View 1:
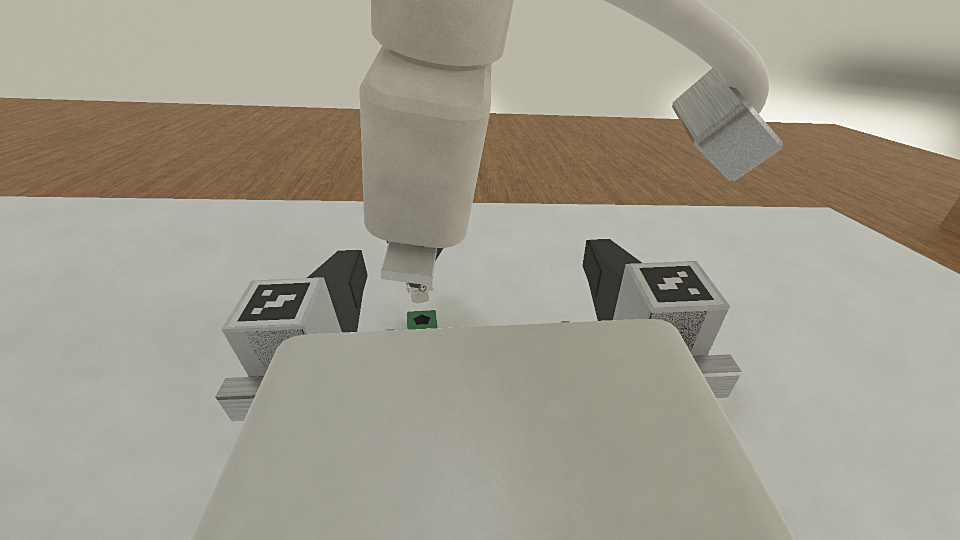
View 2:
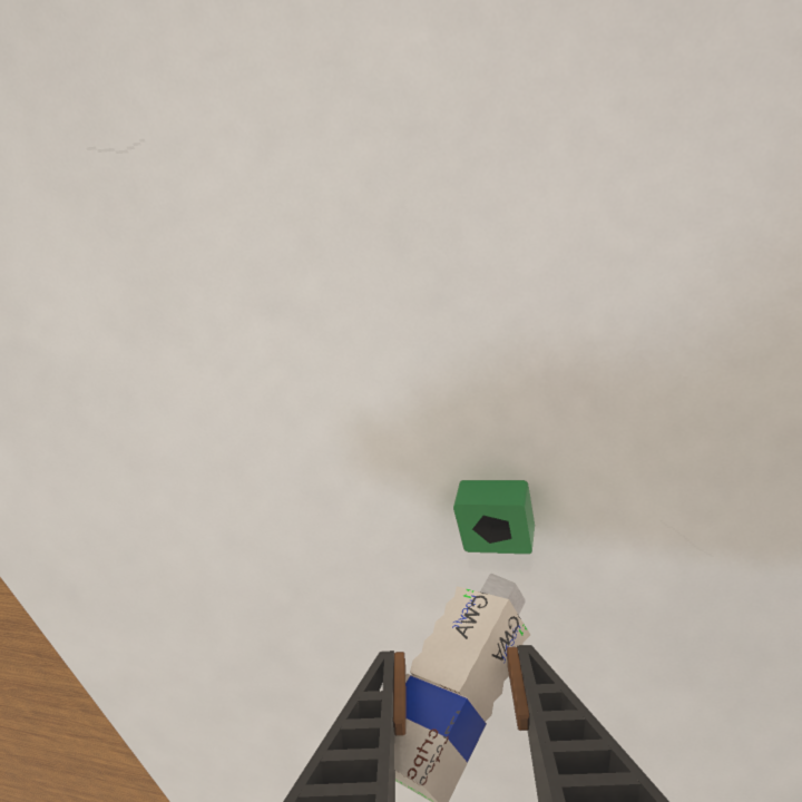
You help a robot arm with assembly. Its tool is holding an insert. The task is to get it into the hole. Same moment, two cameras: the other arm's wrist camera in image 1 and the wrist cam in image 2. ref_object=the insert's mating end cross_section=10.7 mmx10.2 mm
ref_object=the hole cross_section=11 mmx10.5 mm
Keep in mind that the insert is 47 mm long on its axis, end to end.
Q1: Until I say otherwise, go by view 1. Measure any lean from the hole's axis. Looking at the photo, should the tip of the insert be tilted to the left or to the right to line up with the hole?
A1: To the left.

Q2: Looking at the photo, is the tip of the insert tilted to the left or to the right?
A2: To the right.

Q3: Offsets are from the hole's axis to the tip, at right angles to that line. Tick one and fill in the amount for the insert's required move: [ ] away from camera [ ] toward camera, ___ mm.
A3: Away from camera, 6 mm

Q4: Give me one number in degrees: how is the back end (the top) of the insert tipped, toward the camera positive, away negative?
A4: -20°
